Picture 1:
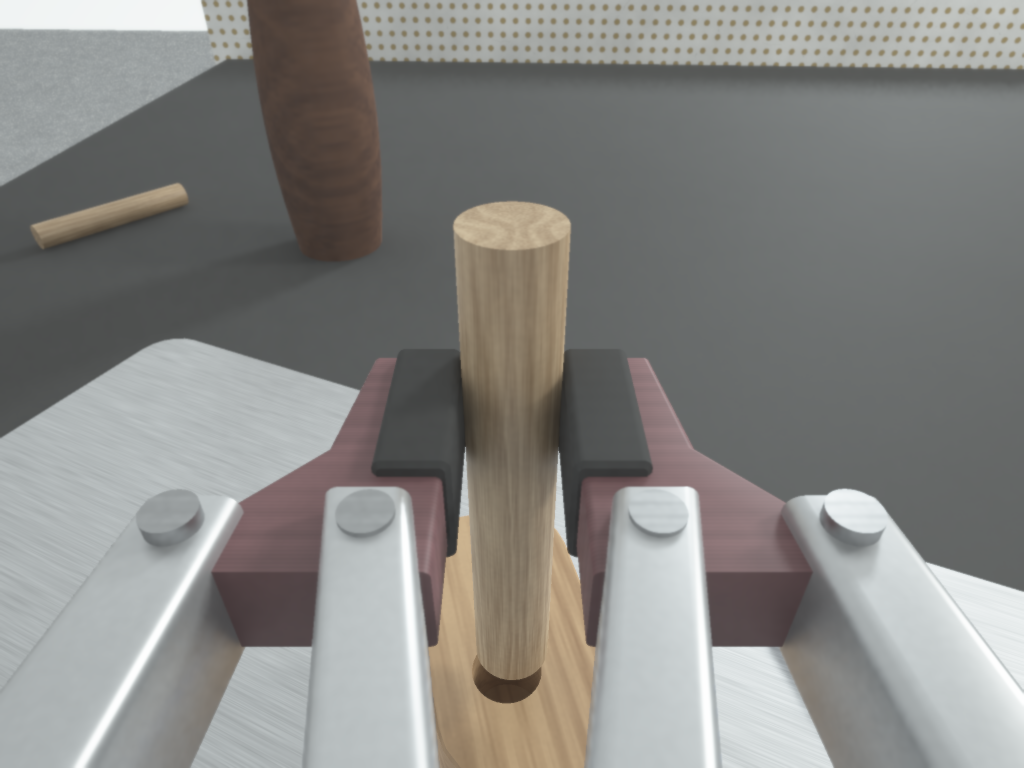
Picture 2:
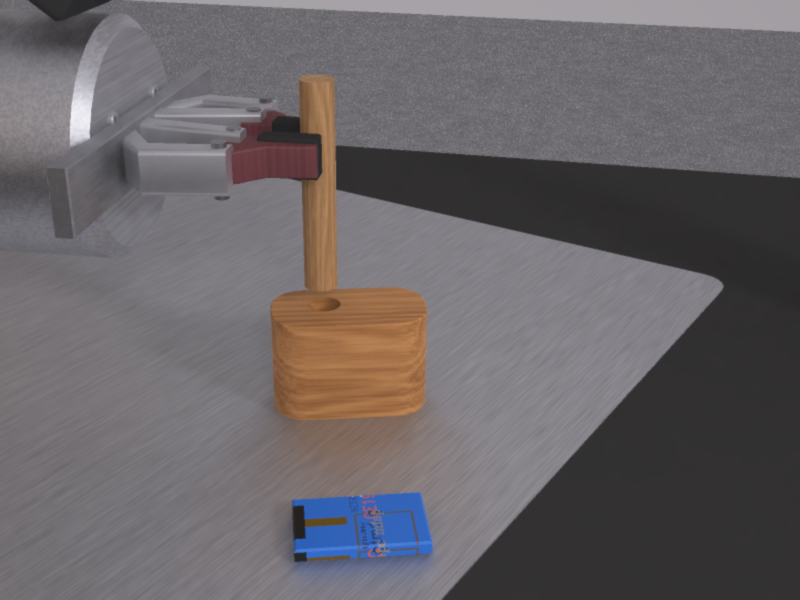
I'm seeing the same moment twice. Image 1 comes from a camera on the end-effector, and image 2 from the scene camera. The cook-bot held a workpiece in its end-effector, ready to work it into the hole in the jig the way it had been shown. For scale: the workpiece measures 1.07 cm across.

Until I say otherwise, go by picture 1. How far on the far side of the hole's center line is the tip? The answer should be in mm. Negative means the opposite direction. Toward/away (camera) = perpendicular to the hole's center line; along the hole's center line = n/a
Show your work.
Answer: Picture 1: tip at (512, 646), hole at (506, 669)
Picture 2: tip at (321, 284), hole at (323, 304)
Let g be the gap along the axis, d the offset away from picture 1's camera, and s the offset to the right in picture 1
s ≈ 0.8 mm
In picture 1 it looks 3.2 mm out along the axis: 0.51 g + 0.86 d - 0.01 s = 3.2
In picture 2 it looks 6.4 mm out along the axis: 0.91 g - 0.09 d - 0.41 s = 6.4
Solving: g = 7.3 mm, d = -0.6 mm
Answer: -0.6
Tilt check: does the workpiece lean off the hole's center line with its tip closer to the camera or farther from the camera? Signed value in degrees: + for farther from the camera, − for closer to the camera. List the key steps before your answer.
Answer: If it were straight, the workpiece would be seen about 32° from end-on
It's seen about 32° from end-on
Its back end leans 32 - 32 = 0°
Answer: 0
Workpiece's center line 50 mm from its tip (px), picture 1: (512, 378)
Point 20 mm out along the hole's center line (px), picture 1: (506, 590)
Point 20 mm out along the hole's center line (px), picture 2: (322, 248)
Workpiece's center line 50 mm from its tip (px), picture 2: (317, 135)
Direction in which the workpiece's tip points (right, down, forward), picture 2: [-0.01, 0.91, 0.42]
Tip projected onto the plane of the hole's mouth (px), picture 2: (321, 305)
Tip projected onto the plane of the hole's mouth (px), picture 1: (512, 673)
